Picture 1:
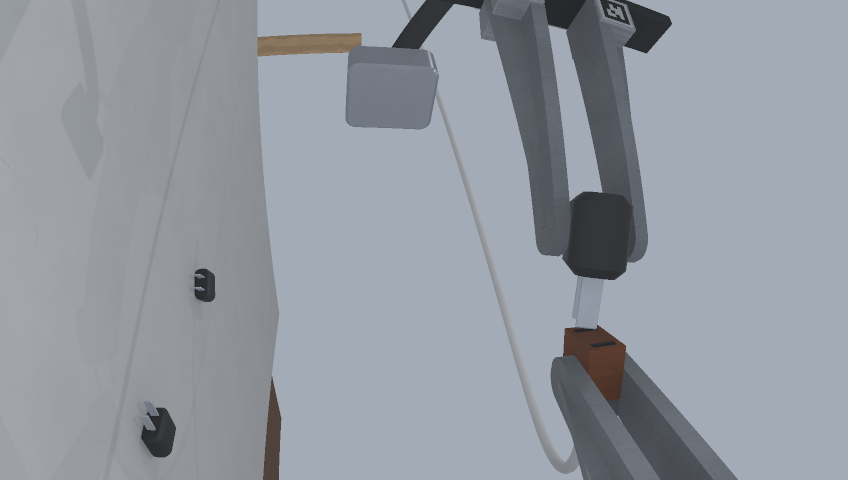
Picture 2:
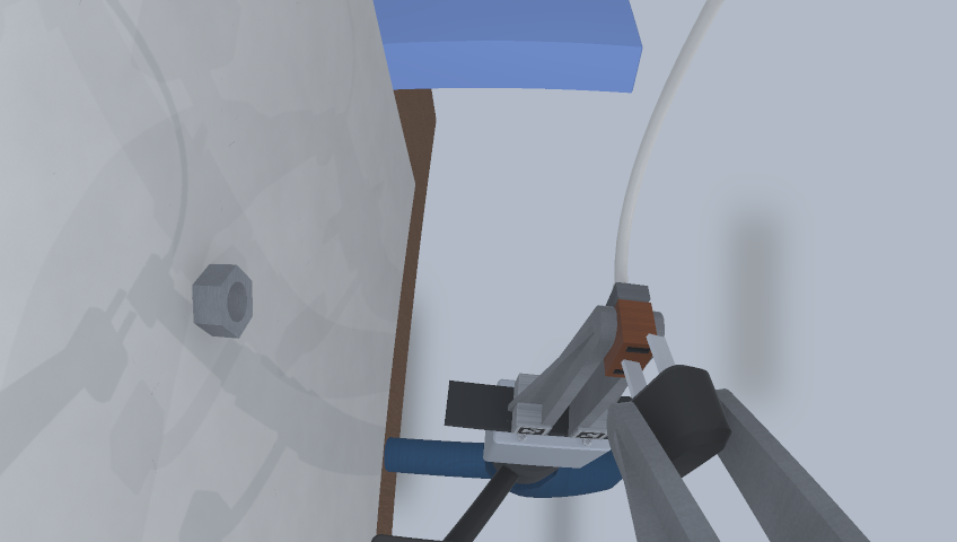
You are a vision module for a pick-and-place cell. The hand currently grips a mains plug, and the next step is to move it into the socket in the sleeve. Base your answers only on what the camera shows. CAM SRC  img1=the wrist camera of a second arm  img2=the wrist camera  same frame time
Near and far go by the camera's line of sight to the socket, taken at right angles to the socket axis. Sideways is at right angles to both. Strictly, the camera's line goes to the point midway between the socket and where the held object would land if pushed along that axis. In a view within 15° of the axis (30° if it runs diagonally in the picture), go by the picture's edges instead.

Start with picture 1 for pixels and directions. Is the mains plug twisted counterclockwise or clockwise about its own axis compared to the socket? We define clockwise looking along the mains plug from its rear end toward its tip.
Clockwise
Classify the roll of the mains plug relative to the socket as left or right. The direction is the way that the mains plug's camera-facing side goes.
Left
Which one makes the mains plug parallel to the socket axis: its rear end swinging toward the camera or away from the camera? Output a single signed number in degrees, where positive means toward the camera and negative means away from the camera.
+7
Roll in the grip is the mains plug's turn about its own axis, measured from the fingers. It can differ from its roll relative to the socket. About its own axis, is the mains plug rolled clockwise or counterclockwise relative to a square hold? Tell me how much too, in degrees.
Clockwise, 24°
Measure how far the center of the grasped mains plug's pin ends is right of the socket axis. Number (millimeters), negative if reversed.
-3.5
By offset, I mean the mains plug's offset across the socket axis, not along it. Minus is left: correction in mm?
3.5 mm
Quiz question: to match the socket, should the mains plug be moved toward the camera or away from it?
Toward it
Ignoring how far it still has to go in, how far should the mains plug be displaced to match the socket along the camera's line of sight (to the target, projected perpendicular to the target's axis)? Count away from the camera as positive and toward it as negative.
-8.1 mm
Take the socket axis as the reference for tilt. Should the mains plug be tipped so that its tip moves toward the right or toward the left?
Its tip should move toward the right.
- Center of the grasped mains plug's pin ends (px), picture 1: (583, 323)
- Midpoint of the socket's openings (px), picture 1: (594, 336)
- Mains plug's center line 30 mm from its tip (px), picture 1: (596, 226)
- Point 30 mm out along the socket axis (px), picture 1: (598, 234)
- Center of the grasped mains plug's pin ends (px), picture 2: (642, 349)
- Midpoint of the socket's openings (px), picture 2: (631, 361)
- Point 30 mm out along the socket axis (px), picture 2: (640, 450)
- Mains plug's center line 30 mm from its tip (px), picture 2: (671, 437)
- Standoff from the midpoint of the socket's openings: 1.2 mm
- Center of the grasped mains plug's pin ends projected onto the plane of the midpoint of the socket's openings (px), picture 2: (641, 345)
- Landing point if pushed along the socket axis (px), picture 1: (583, 327)
